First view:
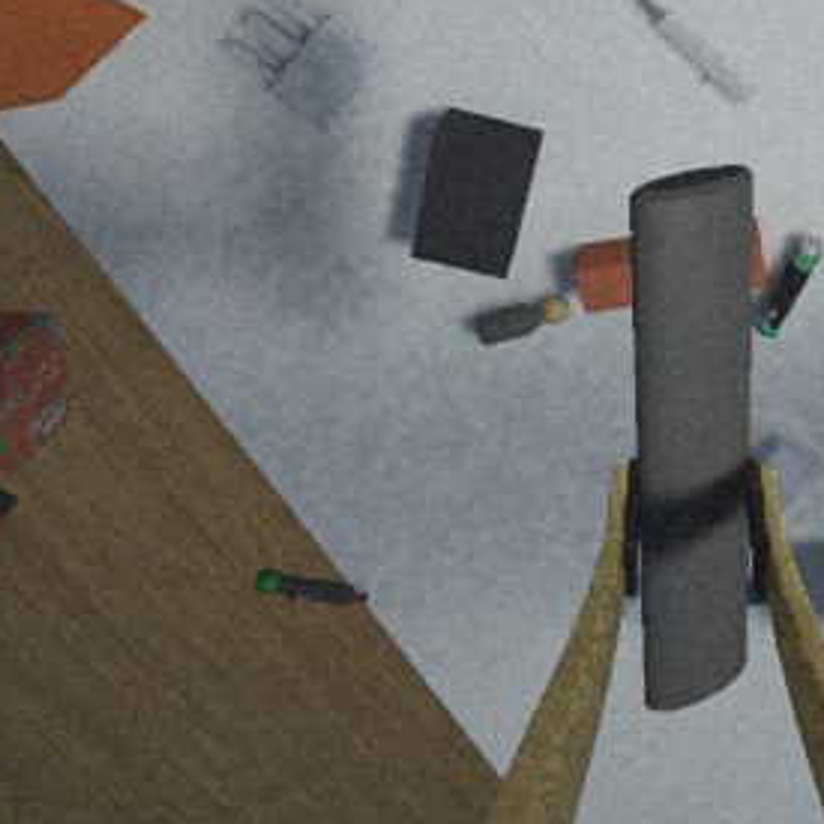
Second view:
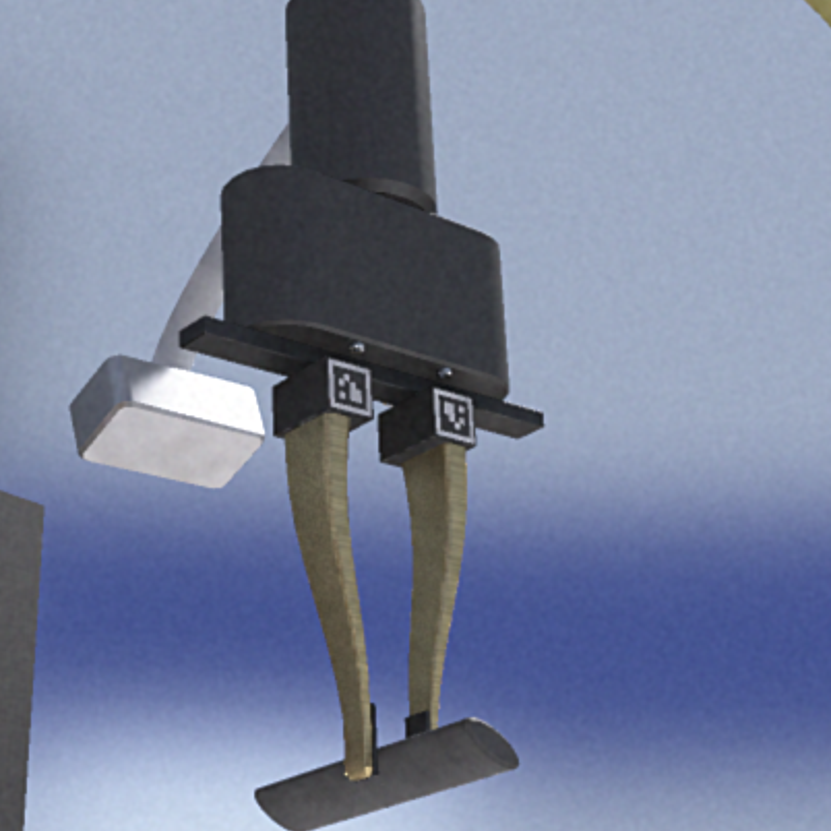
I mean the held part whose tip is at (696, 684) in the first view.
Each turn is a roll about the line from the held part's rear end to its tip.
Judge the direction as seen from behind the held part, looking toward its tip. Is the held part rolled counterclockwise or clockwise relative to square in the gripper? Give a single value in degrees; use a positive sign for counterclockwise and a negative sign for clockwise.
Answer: 31
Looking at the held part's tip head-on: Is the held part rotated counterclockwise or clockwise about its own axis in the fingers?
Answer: clockwise
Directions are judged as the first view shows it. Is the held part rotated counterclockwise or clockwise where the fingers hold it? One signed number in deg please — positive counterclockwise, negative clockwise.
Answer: 31
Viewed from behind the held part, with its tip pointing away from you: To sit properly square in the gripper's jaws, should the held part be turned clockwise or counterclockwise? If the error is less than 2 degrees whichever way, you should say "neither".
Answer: clockwise
